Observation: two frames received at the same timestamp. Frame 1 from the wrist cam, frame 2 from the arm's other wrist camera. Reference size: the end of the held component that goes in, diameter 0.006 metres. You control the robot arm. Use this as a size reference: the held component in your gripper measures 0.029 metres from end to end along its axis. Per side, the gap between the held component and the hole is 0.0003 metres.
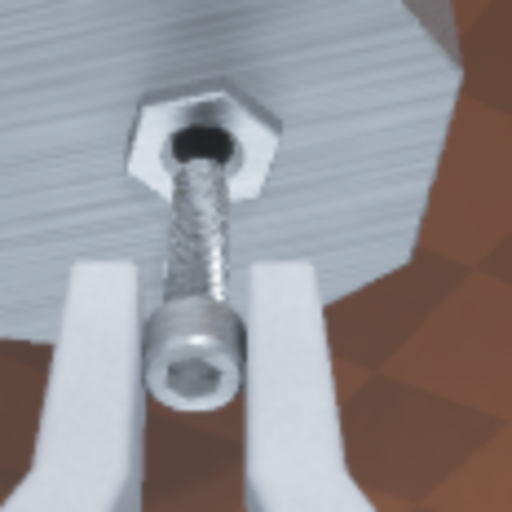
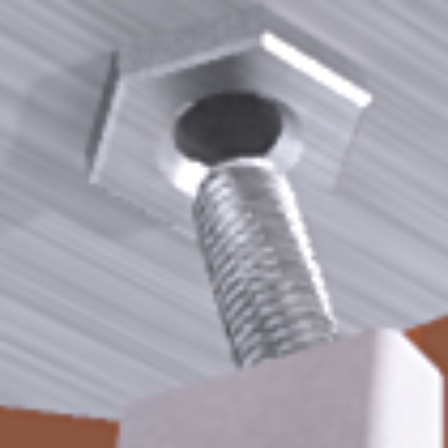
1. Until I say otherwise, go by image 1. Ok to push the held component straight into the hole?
No. Swing the held component's tail end 6 deg away from the camera, pivoting on its tip. Then slide it straight in.
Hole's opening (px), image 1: (202, 155)
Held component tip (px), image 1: (201, 181)
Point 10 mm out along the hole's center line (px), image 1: (200, 223)
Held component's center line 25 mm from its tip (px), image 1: (194, 348)
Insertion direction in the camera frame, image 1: [0.00, -0.58, 0.82]
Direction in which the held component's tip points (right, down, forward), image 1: [0.00, -0.48, 0.87]
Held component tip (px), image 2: (238, 193)
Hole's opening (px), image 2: (230, 144)
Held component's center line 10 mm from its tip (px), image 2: (276, 319)
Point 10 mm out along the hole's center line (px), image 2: (251, 274)
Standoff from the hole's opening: 4 mm
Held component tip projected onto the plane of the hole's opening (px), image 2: (230, 144)
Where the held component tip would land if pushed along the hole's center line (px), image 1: (202, 155)

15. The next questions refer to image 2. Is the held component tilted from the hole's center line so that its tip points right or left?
Left

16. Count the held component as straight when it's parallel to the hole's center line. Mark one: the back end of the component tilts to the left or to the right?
right
